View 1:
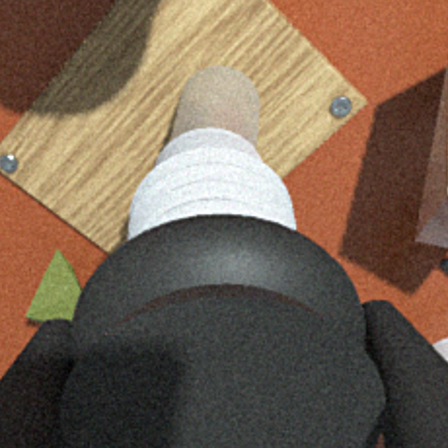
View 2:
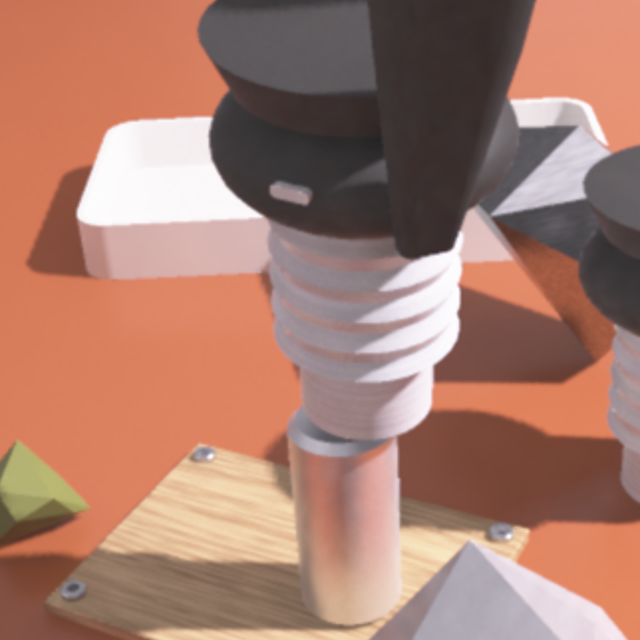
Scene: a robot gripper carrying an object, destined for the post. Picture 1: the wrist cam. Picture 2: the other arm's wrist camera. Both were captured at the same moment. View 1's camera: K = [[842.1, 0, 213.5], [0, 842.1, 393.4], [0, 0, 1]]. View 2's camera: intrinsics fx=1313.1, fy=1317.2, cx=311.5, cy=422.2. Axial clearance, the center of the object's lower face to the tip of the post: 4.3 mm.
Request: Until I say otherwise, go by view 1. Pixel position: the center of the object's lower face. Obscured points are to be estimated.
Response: (208,179)
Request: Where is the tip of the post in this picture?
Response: (206,190)
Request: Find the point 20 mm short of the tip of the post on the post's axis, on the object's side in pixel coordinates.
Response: (199,233)
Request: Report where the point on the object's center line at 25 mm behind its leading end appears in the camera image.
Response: (212,235)
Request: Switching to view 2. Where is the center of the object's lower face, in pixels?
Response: (366,398)
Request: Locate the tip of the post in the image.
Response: (341,417)
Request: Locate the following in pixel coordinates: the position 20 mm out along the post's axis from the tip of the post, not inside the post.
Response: (336,338)
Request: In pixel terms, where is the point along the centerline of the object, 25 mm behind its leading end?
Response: (365,304)
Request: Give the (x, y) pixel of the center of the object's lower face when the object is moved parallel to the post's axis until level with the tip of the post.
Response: (367,414)
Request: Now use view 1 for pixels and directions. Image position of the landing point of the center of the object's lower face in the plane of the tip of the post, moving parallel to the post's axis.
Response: (210,171)
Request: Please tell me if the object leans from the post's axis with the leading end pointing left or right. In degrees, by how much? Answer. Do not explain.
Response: 6.3 degrees left
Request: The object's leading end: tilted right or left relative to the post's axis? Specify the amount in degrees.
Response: 6.3 degrees left
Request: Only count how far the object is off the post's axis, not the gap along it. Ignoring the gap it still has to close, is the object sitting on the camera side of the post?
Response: Yes
